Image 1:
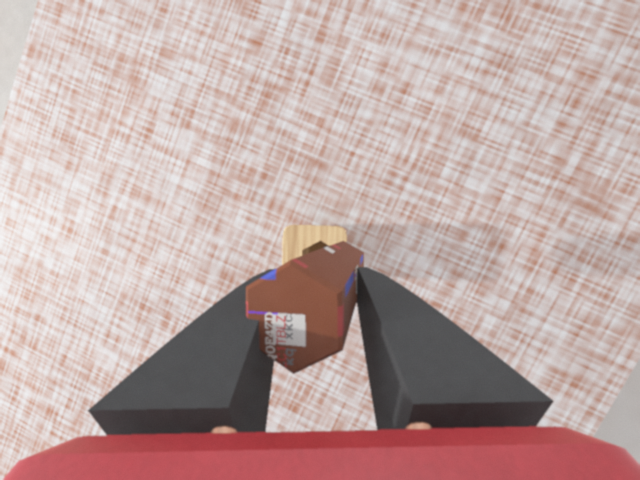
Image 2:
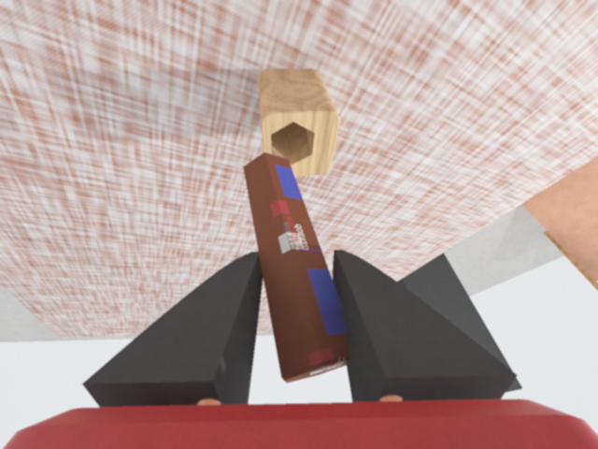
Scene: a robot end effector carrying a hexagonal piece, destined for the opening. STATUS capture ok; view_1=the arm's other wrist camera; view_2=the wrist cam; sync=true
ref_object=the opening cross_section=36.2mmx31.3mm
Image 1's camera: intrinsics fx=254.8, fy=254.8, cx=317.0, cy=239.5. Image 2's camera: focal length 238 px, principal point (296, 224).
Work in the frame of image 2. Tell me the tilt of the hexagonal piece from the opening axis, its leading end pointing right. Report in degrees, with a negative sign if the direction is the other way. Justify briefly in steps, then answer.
Leading end at (267, 172)
50 mm back along its center line: (282, 230)
If it were straight, that would be at (271, 231)
The difference has a component of 11.1 px right
At about 1.82 px/mm, that's 11.1 / 1.82 = 6.1 mm
Its tail end leans asin(6.1 / 50) = 7° that way, so its leading end points left
Answer: -7
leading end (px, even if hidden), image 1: (343, 263)
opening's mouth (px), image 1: (319, 261)
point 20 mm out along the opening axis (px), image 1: (317, 265)
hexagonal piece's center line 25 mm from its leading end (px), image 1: (338, 268)
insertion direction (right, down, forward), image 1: [0.11, -0.05, 0.99]
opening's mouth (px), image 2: (292, 144)
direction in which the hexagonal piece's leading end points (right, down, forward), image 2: [-0.25, -0.77, 0.58]
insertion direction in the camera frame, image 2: [-0.13, -0.79, 0.61]
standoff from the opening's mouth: 25.4 mm
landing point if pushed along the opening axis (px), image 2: (265, 149)
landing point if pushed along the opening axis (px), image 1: (344, 259)
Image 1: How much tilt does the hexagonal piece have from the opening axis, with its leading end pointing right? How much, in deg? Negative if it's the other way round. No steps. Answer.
7
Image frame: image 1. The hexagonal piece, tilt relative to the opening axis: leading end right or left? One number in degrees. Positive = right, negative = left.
7
